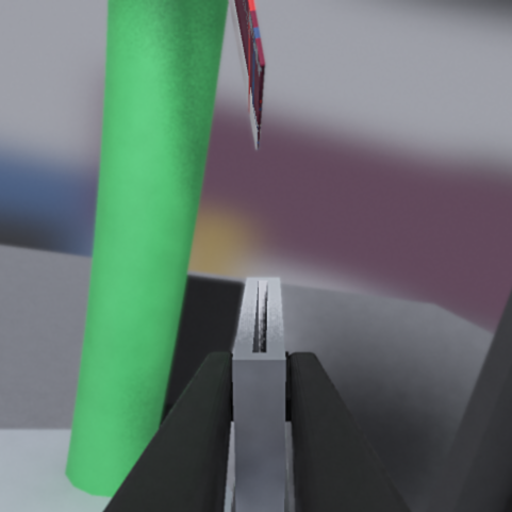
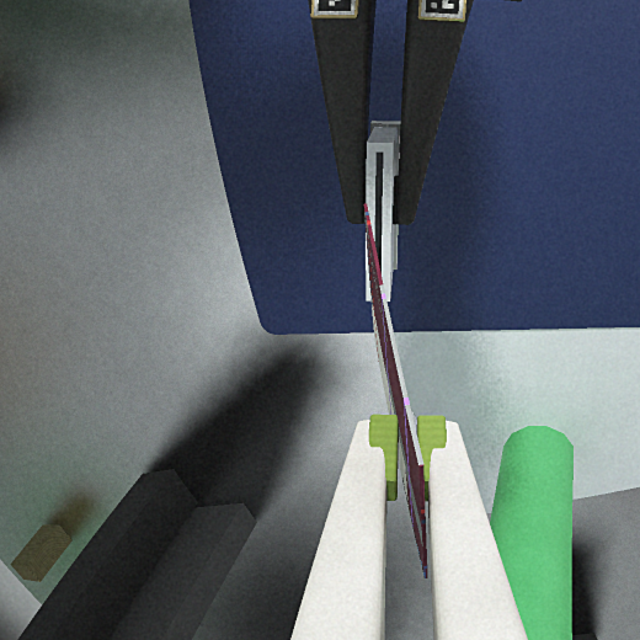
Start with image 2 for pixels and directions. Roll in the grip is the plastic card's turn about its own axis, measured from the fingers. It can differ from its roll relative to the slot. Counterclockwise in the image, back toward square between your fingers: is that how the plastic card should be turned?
No
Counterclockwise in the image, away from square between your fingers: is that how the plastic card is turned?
Yes
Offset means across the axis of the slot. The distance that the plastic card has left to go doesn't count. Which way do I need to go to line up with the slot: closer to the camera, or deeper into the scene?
Closer to the camera.
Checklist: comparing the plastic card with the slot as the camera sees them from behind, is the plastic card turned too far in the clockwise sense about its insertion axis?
No
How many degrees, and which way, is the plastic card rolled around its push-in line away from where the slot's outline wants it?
4° counterclockwise.
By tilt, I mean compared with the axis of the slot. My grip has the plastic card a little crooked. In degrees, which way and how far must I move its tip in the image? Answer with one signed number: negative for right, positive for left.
-13°
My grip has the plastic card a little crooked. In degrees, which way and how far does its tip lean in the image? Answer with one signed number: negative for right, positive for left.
13°
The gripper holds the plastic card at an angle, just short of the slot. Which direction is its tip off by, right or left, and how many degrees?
Left, 13 degrees
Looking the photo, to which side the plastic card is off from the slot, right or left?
Right
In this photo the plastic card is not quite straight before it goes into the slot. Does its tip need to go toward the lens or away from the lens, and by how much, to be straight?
Away from the lens, 13°
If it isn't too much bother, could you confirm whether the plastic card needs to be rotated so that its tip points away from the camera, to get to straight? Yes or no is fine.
Yes
